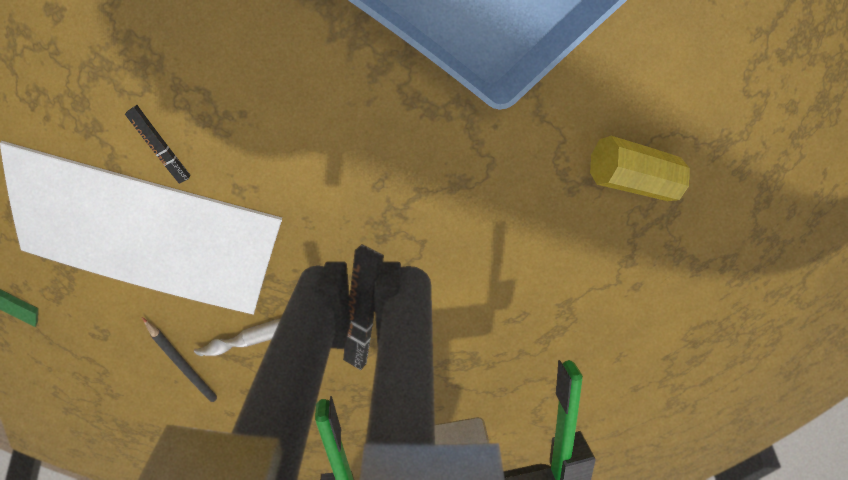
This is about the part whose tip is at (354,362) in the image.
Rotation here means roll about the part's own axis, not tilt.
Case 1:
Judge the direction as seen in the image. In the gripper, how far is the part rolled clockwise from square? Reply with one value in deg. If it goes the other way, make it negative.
+27.6
